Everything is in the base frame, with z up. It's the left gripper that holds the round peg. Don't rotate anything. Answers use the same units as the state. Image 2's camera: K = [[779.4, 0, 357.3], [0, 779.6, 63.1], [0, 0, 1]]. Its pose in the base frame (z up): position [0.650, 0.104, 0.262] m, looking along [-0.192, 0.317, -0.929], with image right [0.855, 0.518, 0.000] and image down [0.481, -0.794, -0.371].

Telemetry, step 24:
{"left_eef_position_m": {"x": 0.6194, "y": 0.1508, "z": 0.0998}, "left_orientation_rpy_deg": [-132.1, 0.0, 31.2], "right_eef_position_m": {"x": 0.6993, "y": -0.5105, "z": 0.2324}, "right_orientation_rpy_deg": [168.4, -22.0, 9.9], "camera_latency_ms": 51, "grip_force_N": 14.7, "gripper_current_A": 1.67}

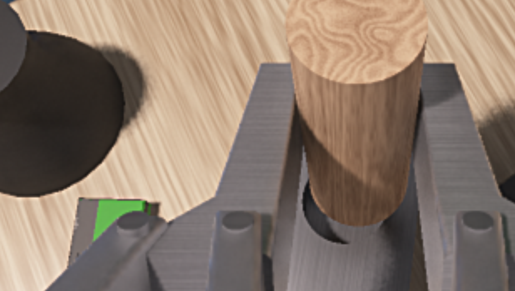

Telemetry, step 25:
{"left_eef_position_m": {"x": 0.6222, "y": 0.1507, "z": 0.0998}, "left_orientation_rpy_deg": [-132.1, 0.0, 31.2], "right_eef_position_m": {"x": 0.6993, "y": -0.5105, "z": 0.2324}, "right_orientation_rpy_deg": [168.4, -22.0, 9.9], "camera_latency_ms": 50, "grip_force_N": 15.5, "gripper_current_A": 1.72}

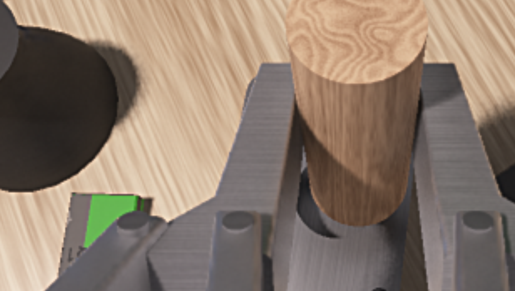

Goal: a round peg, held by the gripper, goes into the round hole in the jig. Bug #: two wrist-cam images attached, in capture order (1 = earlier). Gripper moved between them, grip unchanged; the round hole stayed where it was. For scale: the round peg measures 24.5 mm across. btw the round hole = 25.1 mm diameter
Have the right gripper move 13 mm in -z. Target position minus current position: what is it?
{"x": 0.0000, "y": 0.0000, "z": -0.0130}
